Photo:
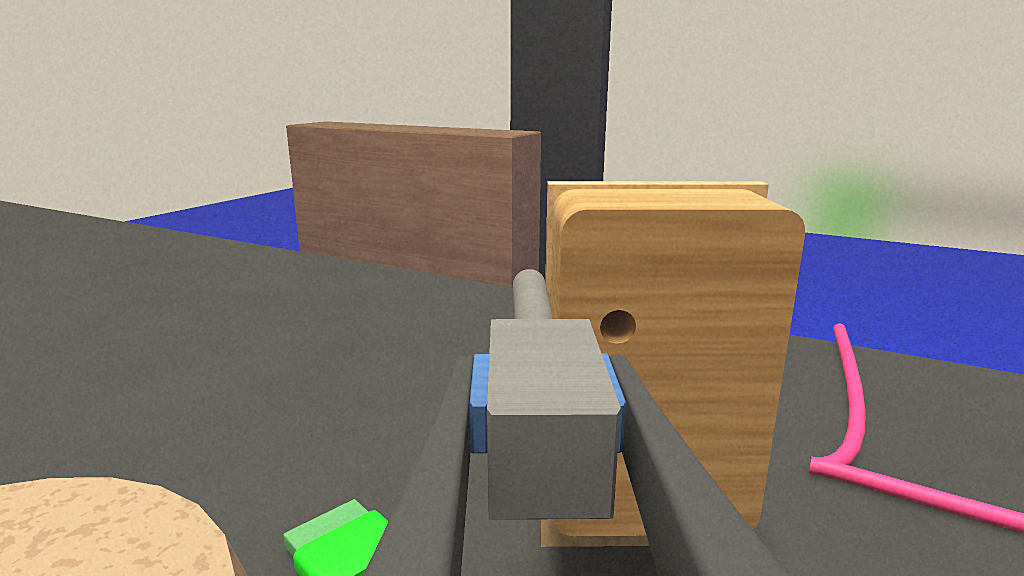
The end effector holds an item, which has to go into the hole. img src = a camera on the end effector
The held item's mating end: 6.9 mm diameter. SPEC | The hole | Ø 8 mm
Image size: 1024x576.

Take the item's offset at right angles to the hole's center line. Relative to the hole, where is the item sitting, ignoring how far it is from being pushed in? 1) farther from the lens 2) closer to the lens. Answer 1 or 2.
2
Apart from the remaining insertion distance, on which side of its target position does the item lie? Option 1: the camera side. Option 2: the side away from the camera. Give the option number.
1
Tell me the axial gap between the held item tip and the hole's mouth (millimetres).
3
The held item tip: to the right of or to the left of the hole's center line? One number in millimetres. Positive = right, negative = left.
-16
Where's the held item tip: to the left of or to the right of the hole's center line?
Left
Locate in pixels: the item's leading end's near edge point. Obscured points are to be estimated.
[524, 270]
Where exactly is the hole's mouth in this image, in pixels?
[618, 326]
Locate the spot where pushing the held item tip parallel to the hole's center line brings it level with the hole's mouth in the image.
[528, 280]
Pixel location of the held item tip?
[529, 284]
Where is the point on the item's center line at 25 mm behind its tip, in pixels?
[535, 330]
